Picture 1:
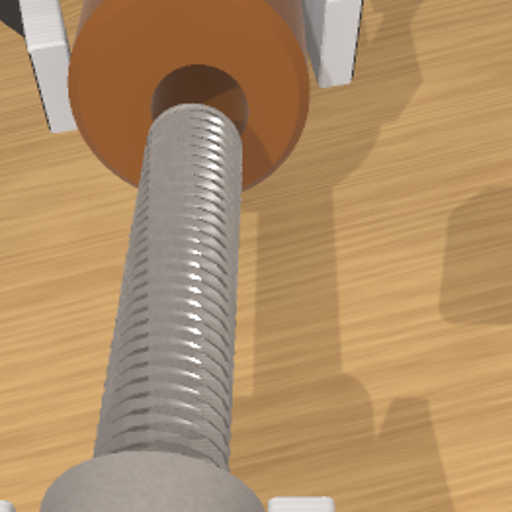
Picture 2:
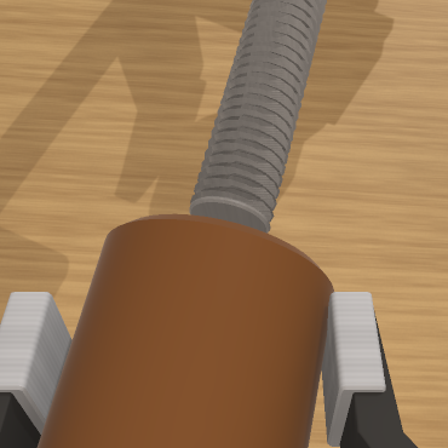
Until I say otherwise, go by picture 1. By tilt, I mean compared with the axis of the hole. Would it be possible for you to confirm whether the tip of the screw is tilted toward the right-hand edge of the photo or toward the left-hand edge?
It is tilted toward the right-hand edge.
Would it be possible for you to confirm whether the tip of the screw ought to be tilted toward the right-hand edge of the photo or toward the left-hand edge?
It ought to be tilted toward the left-hand edge.
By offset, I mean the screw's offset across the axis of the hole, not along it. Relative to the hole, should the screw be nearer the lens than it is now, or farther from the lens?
Nearer
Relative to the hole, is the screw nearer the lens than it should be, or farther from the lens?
Farther
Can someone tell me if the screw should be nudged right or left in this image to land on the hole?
It should be nudged right.
